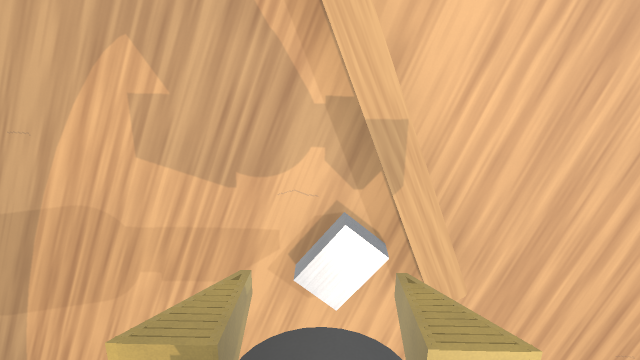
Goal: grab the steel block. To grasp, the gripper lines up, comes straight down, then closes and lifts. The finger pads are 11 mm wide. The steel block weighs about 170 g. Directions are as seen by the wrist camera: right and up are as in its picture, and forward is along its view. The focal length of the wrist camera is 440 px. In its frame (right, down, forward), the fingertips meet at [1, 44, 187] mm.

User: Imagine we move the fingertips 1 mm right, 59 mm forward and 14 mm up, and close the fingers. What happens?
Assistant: A finger hits the steel block on the way in.

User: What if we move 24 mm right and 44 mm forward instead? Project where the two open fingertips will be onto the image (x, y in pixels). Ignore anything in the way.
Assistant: [309, 262] and [425, 264]

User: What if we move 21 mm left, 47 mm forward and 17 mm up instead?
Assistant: [226, 229] and [340, 231]

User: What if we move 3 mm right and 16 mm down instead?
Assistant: [259, 319] and [403, 322]

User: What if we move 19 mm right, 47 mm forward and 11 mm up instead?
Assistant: [301, 240] and [416, 242]

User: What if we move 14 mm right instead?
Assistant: [284, 281] and [427, 284]

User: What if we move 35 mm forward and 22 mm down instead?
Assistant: [262, 309] and [383, 311]

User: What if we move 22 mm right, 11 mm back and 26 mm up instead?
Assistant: [301, 222] and [453, 224]
